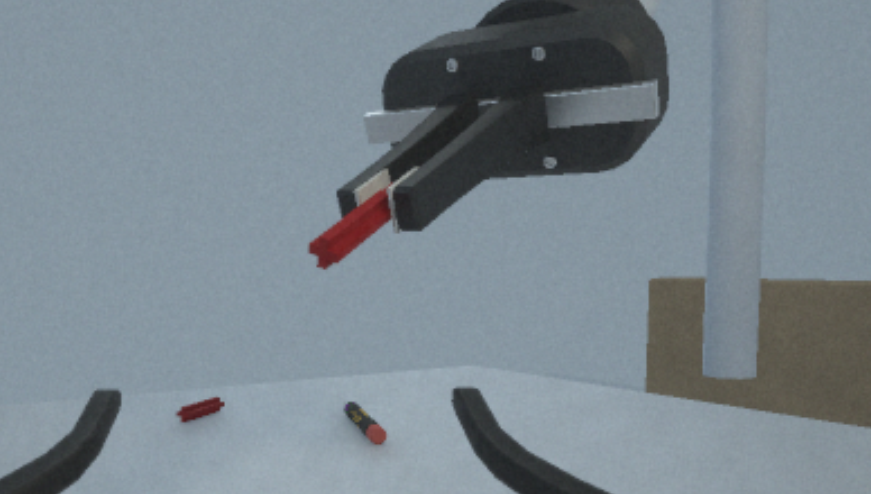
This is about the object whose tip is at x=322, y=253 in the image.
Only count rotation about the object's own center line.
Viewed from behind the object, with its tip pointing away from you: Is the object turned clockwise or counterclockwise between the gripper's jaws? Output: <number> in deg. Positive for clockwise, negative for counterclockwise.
-21
